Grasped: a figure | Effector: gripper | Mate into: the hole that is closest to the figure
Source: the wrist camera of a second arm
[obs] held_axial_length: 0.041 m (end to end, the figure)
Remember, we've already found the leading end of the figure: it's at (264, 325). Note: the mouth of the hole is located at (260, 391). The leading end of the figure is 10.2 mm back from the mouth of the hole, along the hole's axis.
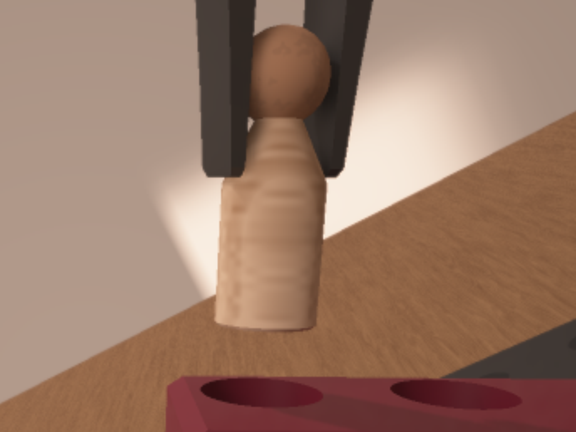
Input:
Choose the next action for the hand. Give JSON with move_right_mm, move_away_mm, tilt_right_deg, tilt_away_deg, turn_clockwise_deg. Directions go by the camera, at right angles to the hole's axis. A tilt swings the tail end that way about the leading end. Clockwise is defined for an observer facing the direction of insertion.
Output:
{"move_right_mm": 0.1, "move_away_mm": 0.5, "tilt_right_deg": 0, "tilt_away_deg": -2, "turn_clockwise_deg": 0}
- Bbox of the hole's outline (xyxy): [200, 377, 322, 407]
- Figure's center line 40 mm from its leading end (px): (283, 35)
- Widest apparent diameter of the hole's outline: 123 px
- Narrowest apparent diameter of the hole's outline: 29 px
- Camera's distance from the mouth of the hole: 12.5 cm
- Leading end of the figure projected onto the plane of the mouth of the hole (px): (260, 392)
